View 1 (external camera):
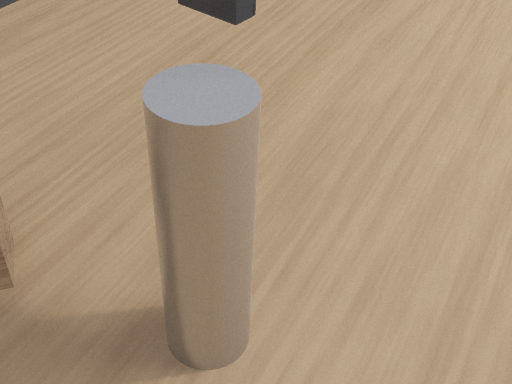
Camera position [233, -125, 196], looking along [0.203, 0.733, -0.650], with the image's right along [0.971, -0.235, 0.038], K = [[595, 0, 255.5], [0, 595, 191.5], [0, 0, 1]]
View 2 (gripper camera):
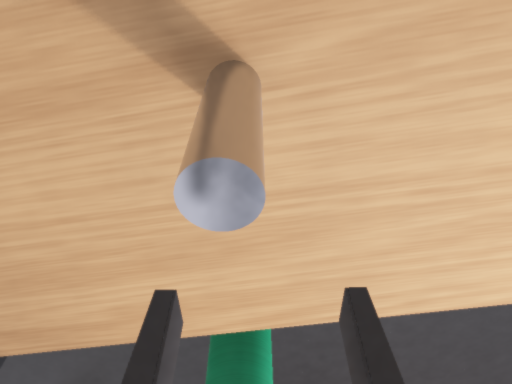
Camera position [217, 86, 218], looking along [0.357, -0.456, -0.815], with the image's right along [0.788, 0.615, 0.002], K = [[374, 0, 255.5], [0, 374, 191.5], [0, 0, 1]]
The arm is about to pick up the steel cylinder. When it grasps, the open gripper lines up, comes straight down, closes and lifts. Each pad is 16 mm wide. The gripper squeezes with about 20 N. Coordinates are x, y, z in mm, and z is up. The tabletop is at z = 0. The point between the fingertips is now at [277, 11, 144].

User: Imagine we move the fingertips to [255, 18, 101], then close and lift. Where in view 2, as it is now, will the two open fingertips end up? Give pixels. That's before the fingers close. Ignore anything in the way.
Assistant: [155, 180] and [289, 178]

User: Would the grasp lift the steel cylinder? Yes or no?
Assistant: Yes
